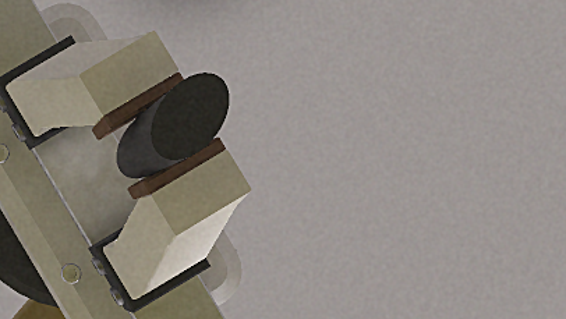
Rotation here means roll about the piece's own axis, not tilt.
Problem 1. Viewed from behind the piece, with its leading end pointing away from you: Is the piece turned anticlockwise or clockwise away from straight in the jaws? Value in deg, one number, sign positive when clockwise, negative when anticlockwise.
22
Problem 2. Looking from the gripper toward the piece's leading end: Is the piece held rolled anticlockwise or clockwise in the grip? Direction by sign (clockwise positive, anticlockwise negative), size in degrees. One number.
22
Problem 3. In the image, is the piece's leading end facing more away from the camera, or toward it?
Toward
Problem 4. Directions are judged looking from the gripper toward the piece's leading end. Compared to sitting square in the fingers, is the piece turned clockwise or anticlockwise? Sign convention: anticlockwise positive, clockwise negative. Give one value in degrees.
-22
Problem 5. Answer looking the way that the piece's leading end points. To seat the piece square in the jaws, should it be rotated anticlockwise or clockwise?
Anticlockwise
